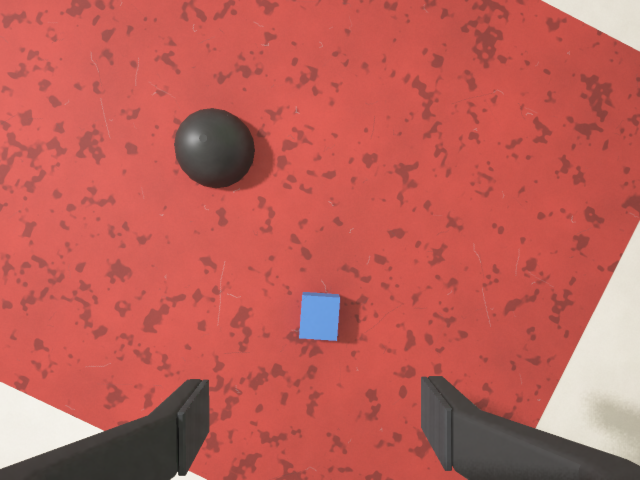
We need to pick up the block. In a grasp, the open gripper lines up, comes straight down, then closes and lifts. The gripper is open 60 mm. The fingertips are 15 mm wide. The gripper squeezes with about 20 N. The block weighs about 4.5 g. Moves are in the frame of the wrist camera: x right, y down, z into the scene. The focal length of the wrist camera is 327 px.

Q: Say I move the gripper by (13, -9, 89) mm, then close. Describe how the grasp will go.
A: It's held firmly, and lifts cleanly.

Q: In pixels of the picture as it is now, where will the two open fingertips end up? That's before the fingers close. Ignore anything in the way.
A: (286, 308) and (394, 307)

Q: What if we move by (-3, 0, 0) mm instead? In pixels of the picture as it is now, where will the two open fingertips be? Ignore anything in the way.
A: (198, 404) and (409, 401)

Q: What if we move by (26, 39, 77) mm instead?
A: (310, 404) and (425, 403)

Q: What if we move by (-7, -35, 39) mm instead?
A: (226, 268) and (374, 266)

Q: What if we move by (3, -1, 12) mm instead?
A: (231, 382) and (419, 379)

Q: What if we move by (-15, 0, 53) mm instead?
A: (217, 344) and (351, 343)

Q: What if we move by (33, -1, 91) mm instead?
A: (323, 320) and (429, 319)

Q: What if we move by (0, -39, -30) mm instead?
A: (157, 278) and (466, 275)
